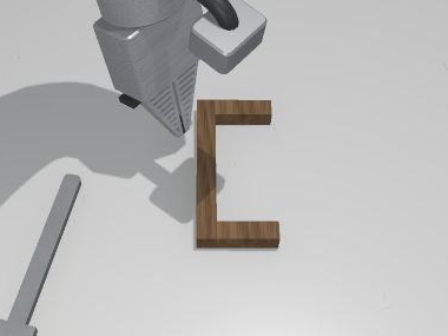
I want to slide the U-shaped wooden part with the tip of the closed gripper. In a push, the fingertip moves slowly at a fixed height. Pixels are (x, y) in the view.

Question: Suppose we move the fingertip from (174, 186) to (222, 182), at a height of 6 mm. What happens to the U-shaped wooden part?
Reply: It slides, and turns counterclockwise by about 10° (seen from above).
